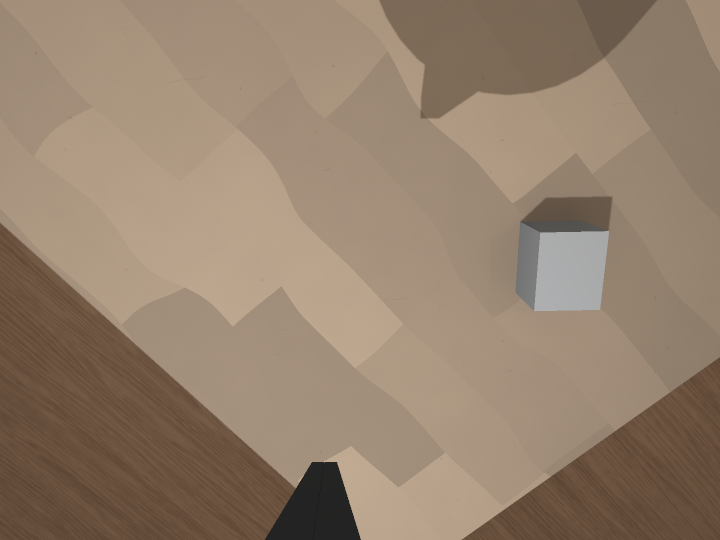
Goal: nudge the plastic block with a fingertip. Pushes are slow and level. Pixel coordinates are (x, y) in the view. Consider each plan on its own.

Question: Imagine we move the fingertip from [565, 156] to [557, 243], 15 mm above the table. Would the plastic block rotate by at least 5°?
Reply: No

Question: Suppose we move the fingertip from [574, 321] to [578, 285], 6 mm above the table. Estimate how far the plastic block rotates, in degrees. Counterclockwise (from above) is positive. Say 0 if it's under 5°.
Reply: 14

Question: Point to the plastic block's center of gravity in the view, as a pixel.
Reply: [558, 264]

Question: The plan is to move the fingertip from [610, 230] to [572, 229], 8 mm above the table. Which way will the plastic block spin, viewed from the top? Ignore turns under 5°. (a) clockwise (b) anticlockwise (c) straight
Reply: b

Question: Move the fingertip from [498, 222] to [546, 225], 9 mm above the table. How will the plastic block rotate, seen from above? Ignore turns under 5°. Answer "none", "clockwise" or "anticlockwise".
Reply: clockwise

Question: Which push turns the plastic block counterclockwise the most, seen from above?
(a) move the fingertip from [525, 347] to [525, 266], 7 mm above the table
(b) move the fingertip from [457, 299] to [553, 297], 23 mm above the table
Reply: (b)

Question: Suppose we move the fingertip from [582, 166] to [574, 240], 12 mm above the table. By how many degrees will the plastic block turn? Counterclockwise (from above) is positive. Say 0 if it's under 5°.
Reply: -8

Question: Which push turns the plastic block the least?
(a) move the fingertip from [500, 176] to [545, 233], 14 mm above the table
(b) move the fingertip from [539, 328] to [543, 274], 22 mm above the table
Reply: (a)

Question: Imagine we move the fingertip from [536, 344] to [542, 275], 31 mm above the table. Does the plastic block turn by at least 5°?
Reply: Yes.

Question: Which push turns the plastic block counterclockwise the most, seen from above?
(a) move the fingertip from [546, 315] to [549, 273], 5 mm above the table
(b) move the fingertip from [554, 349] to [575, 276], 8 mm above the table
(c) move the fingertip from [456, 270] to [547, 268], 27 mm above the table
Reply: (b)
